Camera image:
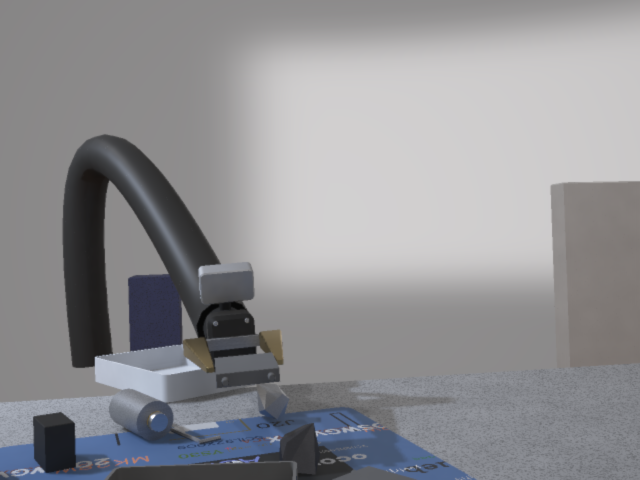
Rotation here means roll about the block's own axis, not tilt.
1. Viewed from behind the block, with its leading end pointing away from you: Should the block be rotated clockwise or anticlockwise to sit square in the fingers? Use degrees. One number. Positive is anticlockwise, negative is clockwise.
0.0
